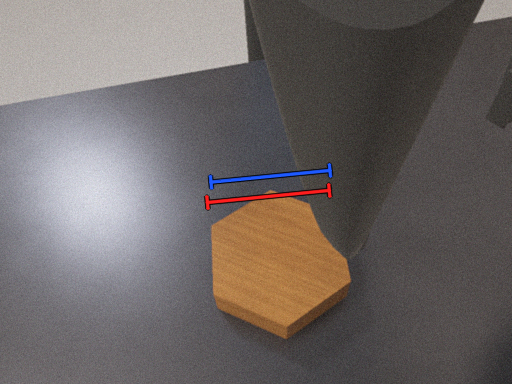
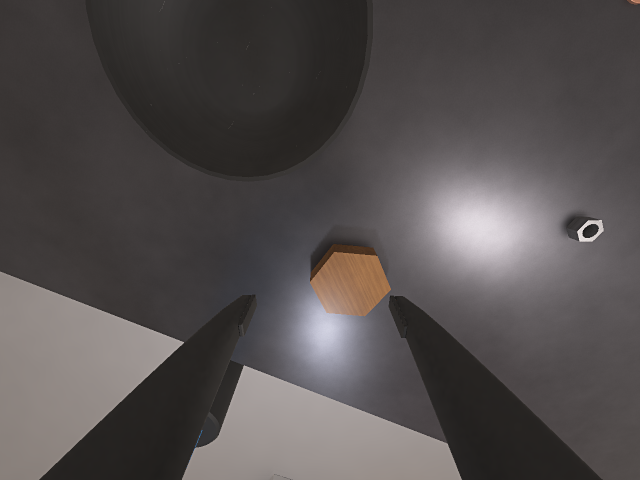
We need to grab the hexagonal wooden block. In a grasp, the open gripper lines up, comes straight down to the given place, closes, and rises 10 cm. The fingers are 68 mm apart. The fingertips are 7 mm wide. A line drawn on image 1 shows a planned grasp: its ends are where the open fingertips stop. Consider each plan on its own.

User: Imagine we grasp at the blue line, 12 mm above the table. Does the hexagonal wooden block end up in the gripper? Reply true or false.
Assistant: false

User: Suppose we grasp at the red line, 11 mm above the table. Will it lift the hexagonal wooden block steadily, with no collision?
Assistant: No.

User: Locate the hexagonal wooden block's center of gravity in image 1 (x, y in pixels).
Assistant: (278, 260)
